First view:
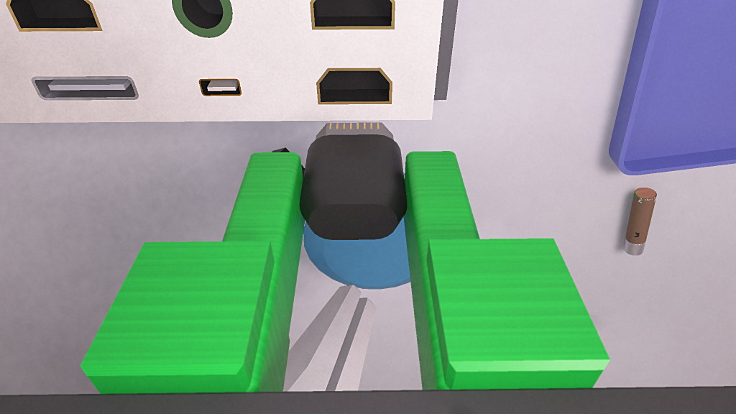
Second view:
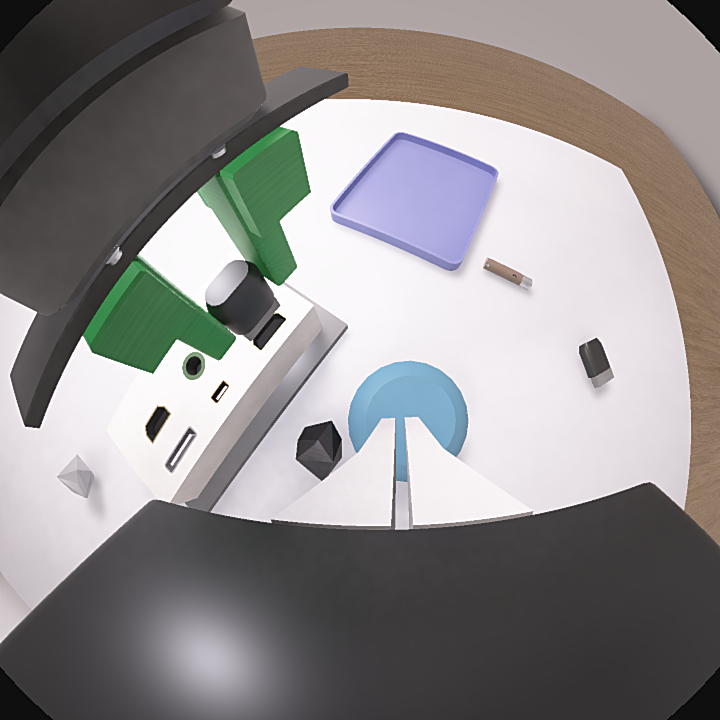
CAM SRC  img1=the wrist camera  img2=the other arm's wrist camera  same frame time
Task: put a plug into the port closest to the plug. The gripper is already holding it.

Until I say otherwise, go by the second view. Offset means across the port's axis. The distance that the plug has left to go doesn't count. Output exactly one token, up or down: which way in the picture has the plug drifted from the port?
down
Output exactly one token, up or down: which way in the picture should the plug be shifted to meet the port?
up
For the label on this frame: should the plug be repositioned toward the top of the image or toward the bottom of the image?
Top
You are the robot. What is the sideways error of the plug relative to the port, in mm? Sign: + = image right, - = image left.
+4 mm
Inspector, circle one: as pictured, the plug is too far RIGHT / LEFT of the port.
Right
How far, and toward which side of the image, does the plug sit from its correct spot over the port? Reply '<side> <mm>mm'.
right 4mm
